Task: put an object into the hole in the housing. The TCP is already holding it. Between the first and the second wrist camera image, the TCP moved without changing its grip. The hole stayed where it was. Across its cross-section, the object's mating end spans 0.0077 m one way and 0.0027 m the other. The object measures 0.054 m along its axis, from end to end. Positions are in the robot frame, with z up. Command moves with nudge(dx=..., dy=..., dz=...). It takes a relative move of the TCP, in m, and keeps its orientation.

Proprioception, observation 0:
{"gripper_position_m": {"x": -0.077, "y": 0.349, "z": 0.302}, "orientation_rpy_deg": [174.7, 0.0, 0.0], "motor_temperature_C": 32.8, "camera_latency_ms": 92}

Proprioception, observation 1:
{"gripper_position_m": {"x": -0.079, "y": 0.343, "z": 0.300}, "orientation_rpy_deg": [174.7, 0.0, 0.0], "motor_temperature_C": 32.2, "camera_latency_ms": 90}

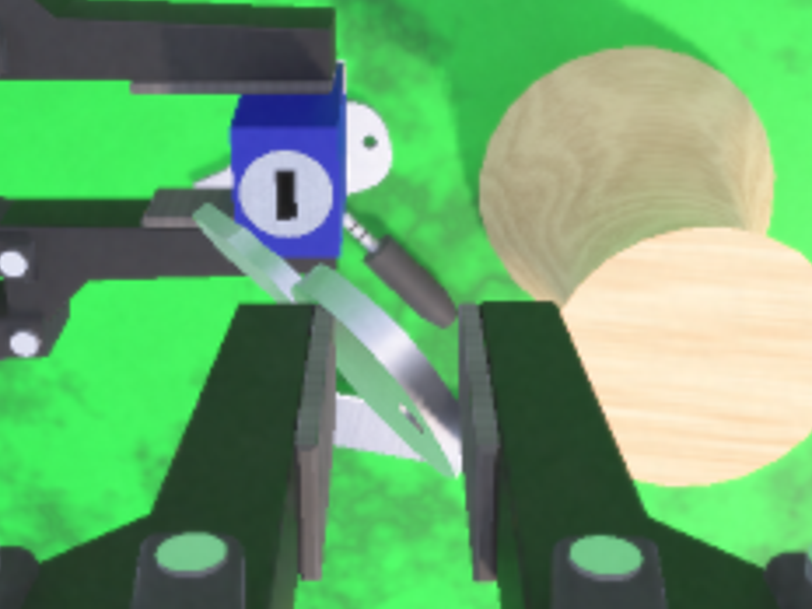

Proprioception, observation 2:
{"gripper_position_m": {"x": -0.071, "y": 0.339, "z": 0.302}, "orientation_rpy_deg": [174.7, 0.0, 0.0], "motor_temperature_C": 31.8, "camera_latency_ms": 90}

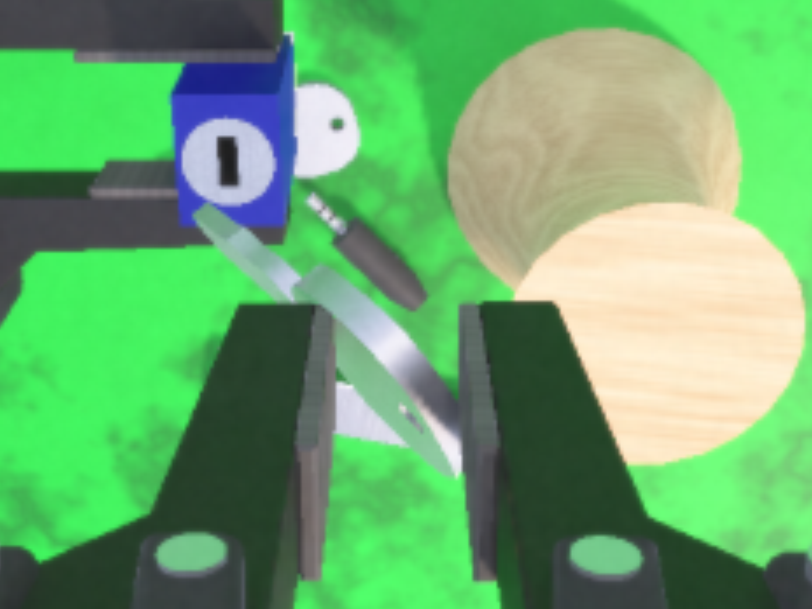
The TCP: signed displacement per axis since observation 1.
{"x": 0.008, "y": -0.004, "z": 0.002}
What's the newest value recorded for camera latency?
90 ms
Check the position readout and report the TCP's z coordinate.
0.302
